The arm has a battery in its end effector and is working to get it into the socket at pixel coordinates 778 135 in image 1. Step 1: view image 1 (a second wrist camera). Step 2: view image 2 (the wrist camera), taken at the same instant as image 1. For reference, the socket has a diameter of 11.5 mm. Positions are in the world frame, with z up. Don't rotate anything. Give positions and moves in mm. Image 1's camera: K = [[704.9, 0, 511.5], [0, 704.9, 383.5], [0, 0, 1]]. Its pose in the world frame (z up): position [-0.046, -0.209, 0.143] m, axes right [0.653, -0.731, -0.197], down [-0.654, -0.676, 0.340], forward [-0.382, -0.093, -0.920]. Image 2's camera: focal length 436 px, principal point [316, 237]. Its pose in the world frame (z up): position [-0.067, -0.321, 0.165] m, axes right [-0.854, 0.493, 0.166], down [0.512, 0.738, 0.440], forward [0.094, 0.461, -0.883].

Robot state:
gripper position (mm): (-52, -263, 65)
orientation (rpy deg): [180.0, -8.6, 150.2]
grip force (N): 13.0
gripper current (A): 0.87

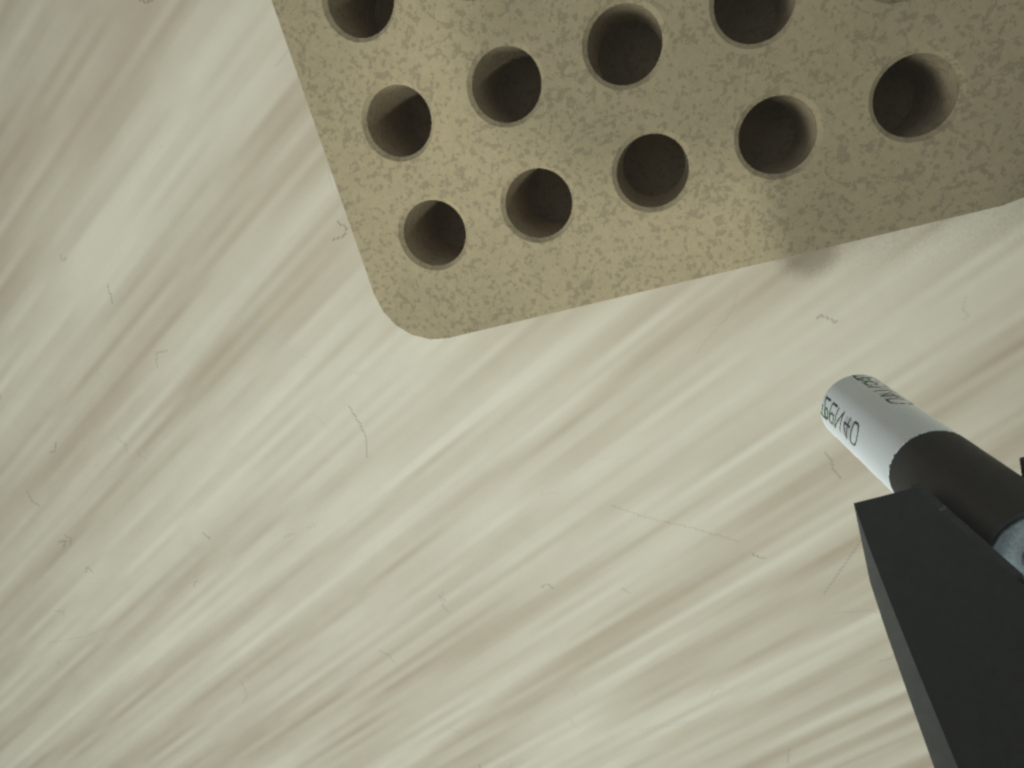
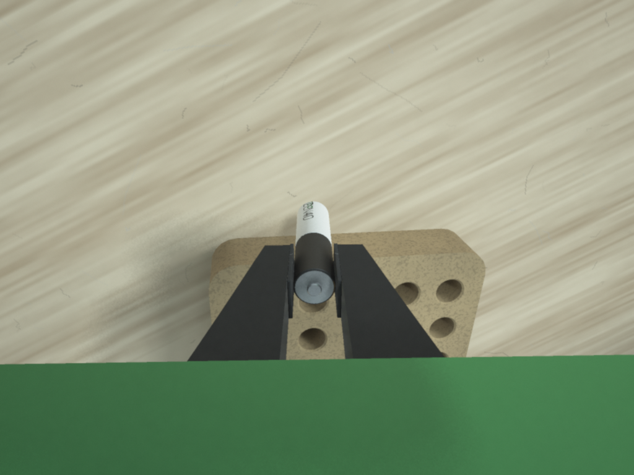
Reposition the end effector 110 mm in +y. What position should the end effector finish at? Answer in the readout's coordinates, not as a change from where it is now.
(-52, -153, 65)
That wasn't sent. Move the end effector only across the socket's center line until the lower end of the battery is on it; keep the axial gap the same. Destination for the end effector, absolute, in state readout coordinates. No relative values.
(-32, -226, 65)
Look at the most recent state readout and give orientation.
[180.0, -8.6, 150.2]
